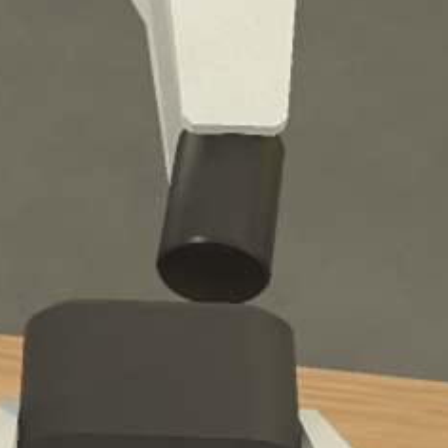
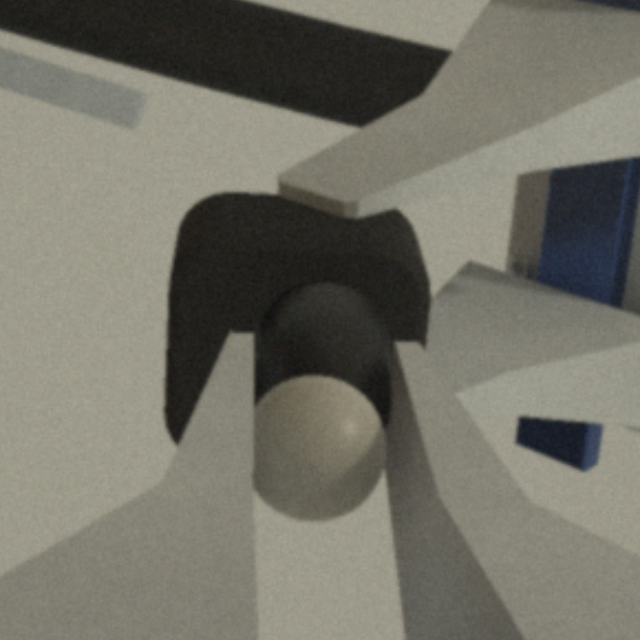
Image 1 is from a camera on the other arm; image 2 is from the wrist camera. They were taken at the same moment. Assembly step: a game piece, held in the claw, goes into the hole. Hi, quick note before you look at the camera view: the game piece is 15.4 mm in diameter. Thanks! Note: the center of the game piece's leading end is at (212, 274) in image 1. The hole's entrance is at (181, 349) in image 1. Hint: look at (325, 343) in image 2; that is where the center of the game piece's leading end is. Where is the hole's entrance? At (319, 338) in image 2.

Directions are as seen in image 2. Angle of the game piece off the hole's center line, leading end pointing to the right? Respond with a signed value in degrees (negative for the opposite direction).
3
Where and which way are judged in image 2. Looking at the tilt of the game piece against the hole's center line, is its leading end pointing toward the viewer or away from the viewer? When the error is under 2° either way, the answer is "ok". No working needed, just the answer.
Away
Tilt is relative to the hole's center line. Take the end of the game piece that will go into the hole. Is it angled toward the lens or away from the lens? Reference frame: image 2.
Away from the lens
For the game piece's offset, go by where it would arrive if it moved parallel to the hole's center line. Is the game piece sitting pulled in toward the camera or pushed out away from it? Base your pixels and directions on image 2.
Pulled in toward the camera, 4.2 mm.
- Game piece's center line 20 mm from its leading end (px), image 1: (228, 162)
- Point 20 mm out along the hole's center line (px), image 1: (179, 220)
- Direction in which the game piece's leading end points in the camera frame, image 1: [-0.19, 0.82, -0.55]
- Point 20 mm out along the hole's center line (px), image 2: (325, 407)
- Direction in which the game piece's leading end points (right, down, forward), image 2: [0.07, -0.20, 0.98]
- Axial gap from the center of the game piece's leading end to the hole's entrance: 0.0114 m
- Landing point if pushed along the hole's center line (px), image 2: (322, 307)
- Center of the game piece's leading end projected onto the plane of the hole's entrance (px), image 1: (214, 350)
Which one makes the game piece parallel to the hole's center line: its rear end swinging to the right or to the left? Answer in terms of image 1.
Left
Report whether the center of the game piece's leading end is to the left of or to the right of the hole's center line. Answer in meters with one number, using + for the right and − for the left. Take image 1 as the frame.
0.0043
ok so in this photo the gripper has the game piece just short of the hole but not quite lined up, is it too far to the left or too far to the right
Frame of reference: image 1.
too far to the right
